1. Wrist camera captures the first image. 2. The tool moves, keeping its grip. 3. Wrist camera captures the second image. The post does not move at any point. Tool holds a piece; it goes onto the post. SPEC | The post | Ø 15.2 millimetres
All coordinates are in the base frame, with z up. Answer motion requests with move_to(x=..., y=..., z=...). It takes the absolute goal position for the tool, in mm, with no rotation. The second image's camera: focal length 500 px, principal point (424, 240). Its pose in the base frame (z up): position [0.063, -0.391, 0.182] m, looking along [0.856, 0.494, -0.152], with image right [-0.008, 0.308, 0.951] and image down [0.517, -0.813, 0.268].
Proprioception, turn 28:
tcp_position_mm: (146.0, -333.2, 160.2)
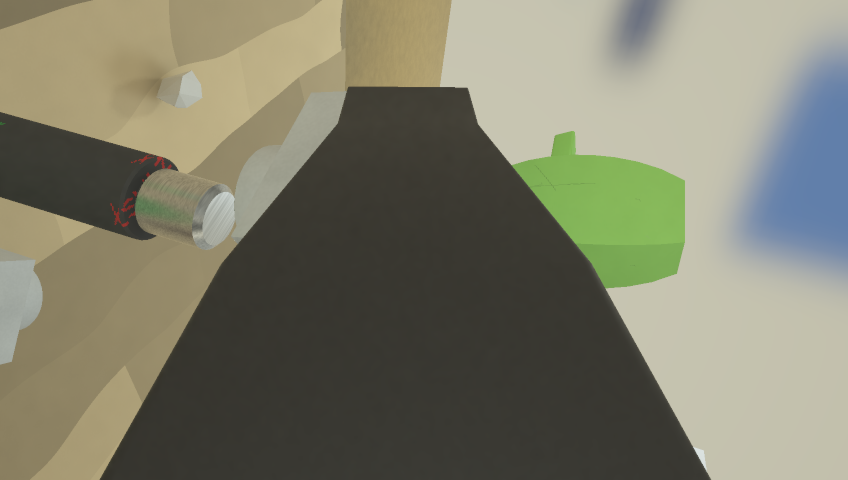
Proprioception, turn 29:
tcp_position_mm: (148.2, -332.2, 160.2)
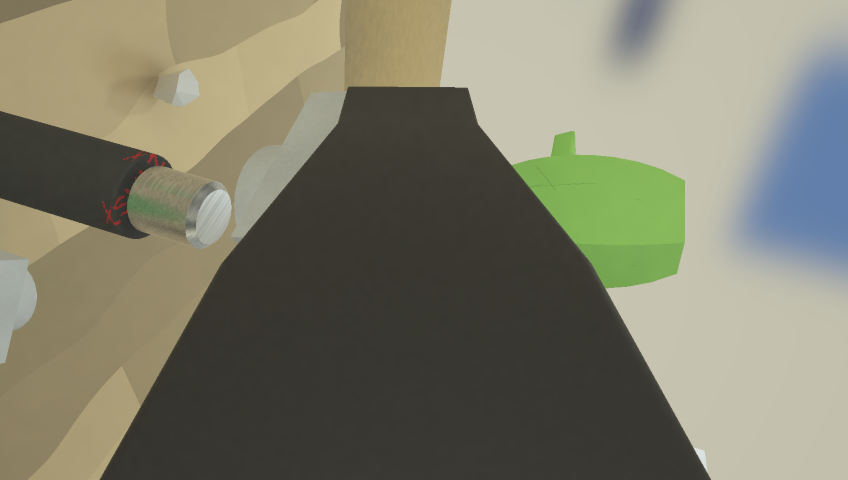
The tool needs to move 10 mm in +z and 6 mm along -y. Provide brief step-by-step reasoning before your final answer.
Now at (148.2, -332.2, 160.2)
Move by (0.0, -6.0, 10.0)
x: 148.2 + 0.0 = 148.2
y: -332.2 - 6.0 = -338.2
z: 160.2 + 10.0 = 170.2
Answer: move_to(x=148.2, y=-338.2, z=170.2)

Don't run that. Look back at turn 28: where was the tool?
(146.0, -333.2, 160.2)
